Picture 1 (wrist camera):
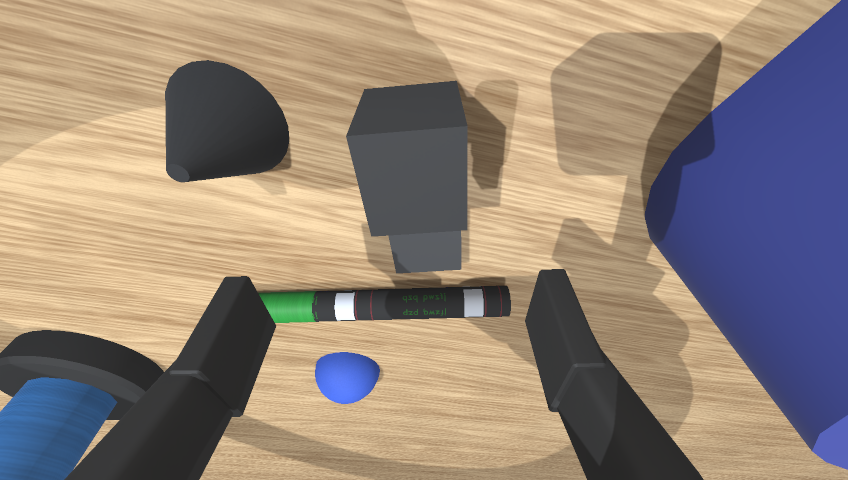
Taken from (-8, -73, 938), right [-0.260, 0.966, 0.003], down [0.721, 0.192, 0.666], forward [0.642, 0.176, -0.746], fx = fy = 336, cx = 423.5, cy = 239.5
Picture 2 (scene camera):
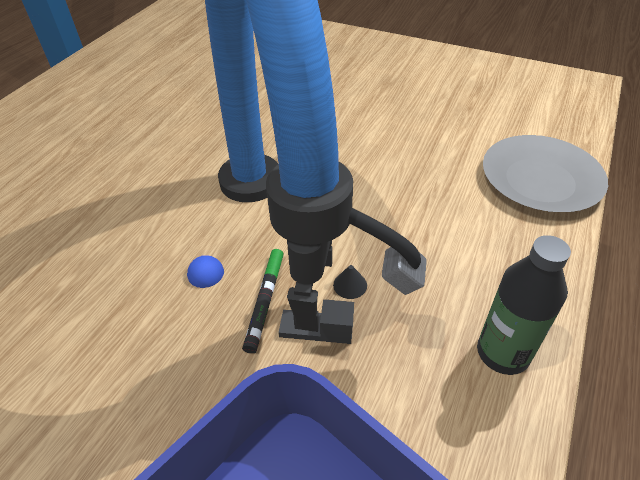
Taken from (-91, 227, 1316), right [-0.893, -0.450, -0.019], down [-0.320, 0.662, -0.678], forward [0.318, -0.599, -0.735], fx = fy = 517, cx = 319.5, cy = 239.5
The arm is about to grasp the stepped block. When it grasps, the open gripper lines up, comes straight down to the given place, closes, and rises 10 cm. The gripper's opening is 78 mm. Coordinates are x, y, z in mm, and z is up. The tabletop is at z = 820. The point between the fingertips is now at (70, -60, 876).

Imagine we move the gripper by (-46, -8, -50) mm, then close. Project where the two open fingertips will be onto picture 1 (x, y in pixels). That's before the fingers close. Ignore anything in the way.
(288, 81) and (539, 73)

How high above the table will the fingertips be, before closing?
6 mm

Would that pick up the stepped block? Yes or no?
Yes
